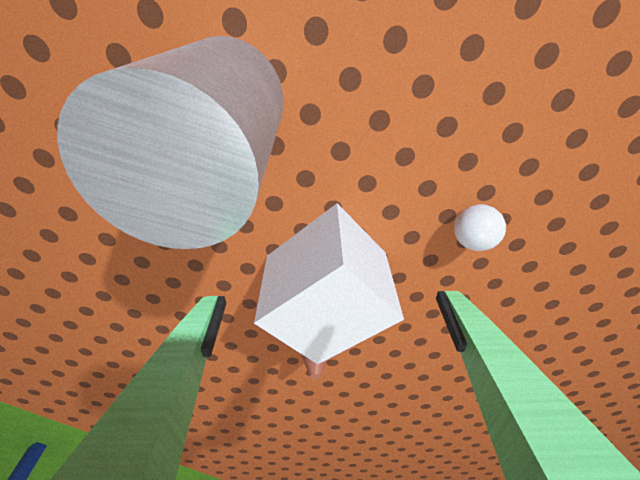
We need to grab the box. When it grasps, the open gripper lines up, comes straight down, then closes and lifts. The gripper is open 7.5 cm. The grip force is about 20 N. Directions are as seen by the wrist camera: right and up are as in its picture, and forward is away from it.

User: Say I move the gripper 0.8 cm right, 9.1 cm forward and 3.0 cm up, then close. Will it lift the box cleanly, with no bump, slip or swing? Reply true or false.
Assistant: false

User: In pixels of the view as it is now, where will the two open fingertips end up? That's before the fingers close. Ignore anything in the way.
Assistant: [279, 225] and [396, 223]

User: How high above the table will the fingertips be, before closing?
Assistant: 2.3 cm

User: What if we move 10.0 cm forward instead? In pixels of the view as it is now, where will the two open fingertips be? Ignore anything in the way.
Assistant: [269, 271] and [382, 269]

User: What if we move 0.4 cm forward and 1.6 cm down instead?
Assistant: [229, 339] and [432, 335]

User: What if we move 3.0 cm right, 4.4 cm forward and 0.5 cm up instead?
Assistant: [312, 273] and [464, 269]
